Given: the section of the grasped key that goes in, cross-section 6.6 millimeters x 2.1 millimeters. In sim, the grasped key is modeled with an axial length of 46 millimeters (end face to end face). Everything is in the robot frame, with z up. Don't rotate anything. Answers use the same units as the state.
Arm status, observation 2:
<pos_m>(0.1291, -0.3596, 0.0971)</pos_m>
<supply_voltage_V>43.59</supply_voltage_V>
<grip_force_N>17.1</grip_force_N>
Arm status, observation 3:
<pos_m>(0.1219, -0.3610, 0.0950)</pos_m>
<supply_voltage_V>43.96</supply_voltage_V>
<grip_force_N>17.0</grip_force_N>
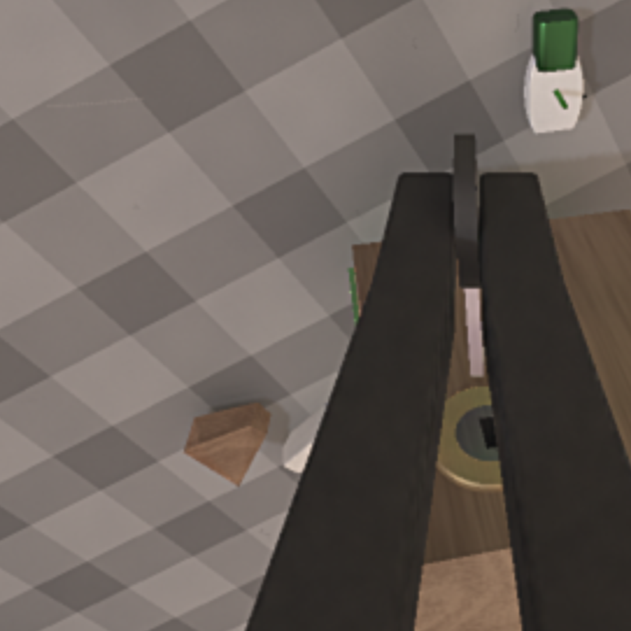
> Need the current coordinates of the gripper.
(0.1219, -0.3610, 0.0950)
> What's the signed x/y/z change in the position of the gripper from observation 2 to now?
(-0.0072, -0.0014, -0.0021)
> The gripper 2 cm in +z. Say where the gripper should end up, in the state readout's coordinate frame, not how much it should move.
(0.1219, -0.3610, 0.1150)
